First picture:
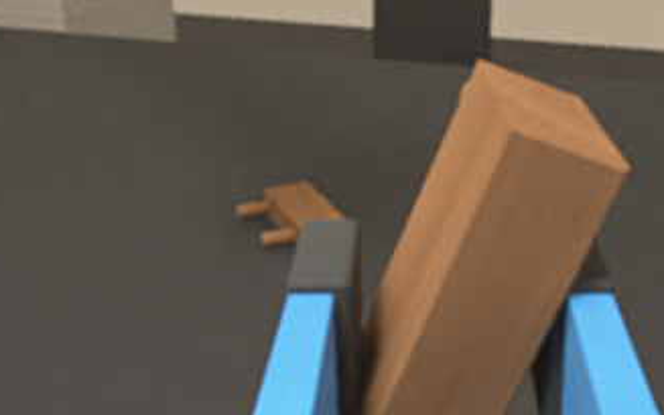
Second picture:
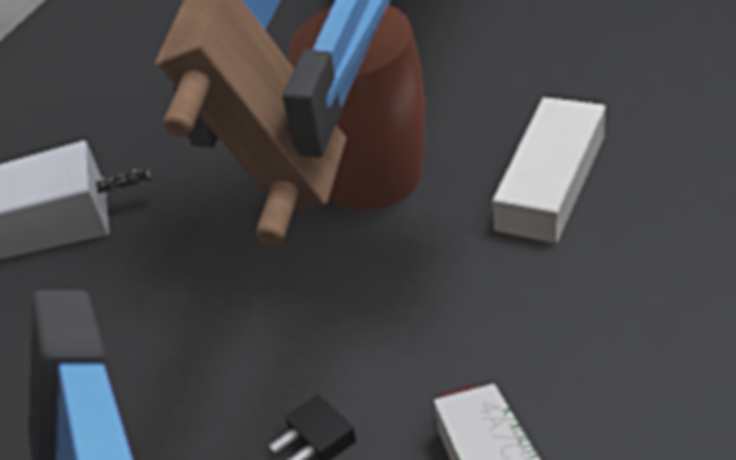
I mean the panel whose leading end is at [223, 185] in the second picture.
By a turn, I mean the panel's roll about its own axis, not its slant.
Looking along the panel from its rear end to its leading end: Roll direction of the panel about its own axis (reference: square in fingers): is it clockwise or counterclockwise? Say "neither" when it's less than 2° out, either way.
clockwise
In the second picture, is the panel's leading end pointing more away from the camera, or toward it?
toward
